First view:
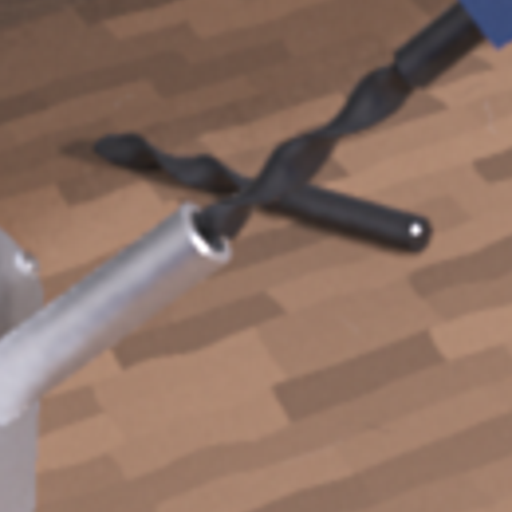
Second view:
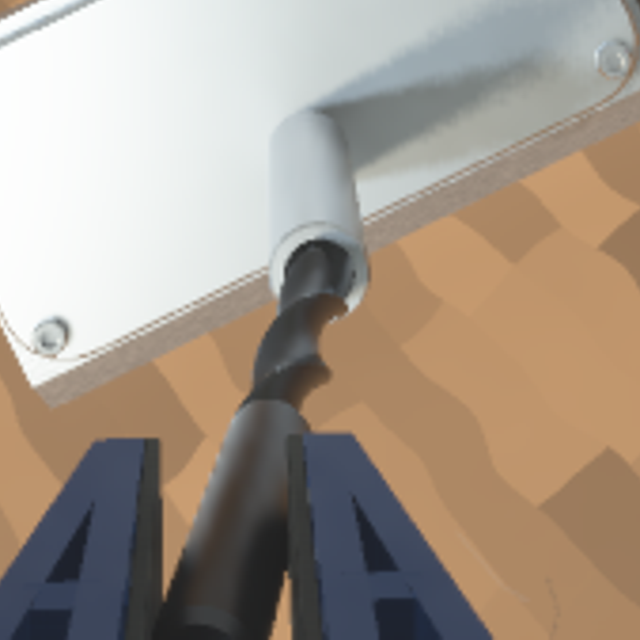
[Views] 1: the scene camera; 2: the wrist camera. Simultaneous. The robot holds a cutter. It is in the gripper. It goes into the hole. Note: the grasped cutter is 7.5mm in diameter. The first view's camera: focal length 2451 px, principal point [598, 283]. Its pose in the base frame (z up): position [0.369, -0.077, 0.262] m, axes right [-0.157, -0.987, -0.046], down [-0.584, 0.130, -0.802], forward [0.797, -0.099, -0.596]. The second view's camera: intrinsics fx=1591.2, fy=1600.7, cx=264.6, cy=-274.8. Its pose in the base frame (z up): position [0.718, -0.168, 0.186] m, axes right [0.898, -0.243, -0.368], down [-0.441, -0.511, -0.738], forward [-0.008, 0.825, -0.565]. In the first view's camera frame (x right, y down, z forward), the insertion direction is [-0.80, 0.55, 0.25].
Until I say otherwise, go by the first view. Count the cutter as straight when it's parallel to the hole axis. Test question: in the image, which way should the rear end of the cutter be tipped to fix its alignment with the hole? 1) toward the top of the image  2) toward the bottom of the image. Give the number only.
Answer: 2

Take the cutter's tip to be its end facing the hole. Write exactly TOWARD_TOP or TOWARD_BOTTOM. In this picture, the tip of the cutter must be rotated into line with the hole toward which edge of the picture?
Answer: TOWARD_TOP

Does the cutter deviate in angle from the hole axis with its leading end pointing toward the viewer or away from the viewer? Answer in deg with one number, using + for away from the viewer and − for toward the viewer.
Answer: 8

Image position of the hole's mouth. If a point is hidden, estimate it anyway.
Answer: [207, 231]

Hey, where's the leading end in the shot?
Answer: [216, 224]

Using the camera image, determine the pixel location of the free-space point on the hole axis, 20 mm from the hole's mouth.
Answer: [303, 161]

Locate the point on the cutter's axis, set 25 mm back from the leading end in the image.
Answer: [328, 135]

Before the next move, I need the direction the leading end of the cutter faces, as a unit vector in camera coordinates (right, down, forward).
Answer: [-0.75, 0.54, 0.38]

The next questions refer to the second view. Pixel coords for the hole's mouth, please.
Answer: [319, 274]

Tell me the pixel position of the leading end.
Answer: [320, 280]

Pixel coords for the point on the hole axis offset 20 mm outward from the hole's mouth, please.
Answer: [326, 347]

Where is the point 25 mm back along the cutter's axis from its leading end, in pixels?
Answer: [294, 365]

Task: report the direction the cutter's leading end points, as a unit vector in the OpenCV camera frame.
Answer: [0.13, 0.02, 0.99]

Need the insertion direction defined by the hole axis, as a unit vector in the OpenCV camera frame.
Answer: [0.00, -0.02, 1.00]

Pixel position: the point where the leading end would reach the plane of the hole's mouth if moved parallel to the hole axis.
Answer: [319, 273]

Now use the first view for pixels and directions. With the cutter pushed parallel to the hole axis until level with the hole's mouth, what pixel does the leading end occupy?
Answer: [207, 231]

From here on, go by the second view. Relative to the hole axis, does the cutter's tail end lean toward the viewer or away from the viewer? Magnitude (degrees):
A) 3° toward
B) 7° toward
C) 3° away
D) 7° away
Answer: A
